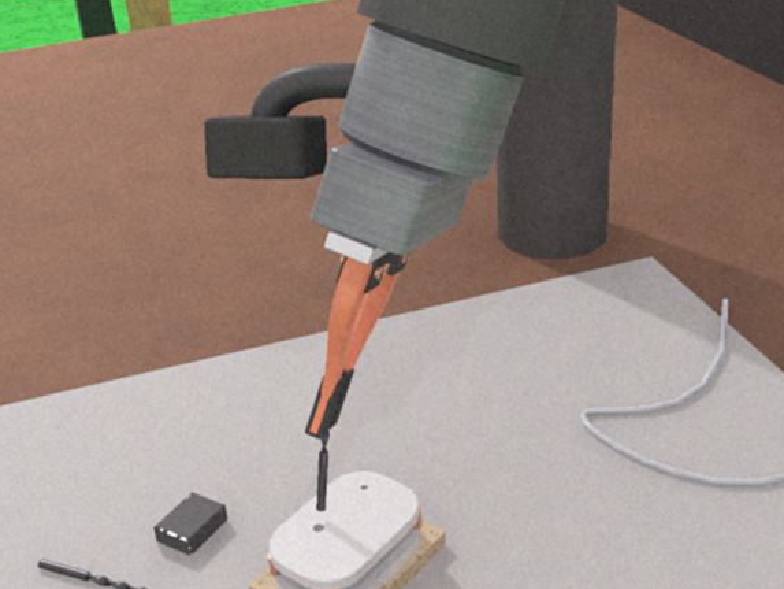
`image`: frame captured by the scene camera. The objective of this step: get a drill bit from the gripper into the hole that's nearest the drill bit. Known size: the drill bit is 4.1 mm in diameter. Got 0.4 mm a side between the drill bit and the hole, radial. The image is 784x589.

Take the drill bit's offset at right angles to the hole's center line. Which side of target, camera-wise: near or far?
Far.
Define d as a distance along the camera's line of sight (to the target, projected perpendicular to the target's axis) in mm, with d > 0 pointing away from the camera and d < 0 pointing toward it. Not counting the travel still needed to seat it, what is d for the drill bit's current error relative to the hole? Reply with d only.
5.8
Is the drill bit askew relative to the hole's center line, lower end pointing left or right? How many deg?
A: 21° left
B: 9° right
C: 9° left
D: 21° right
C
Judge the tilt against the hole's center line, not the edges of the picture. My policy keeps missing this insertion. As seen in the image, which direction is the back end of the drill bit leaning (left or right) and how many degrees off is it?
Right, 9 degrees
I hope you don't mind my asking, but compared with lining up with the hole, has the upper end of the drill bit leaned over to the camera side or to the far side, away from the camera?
Far side
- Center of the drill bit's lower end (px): (321, 509)
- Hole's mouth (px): (318, 527)
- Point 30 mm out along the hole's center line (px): (311, 471)
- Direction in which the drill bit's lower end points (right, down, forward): [-0.06, 0.98, 0.20]
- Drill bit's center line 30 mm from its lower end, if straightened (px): (313, 453)
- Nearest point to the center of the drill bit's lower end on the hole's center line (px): (317, 520)
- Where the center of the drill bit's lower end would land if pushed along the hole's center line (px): (322, 517)
